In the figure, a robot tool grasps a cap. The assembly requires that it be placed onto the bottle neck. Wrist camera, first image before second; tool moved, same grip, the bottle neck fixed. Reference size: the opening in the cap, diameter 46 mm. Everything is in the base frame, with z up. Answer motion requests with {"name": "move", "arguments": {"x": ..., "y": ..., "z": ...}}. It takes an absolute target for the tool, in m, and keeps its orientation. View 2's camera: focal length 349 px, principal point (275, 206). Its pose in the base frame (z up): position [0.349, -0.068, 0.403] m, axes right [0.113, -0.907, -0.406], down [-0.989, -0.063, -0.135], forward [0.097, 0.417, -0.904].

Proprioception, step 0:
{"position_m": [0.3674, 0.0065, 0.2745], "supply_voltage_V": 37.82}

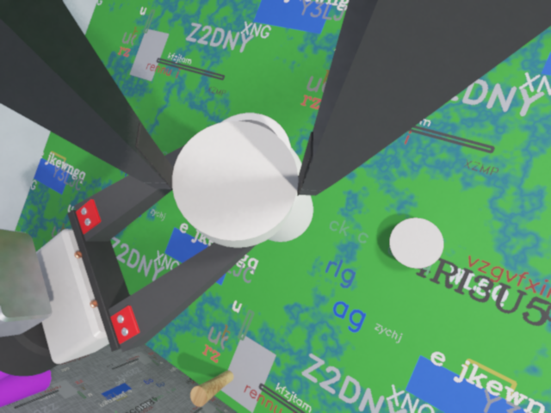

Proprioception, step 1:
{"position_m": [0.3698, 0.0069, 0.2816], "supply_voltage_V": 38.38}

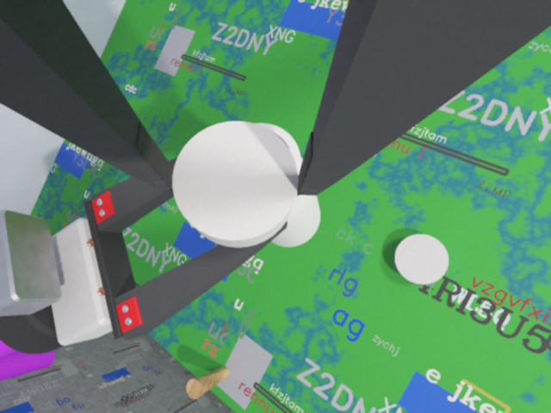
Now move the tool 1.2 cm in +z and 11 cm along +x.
{"name": "move", "arguments": {"x": 0.4798, "y": 0.0069, "z": 0.2936}}
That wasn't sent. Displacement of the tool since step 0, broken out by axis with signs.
[0.0024, 0.0004, 0.0071]
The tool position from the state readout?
[0.3698, 0.0069, 0.2816]
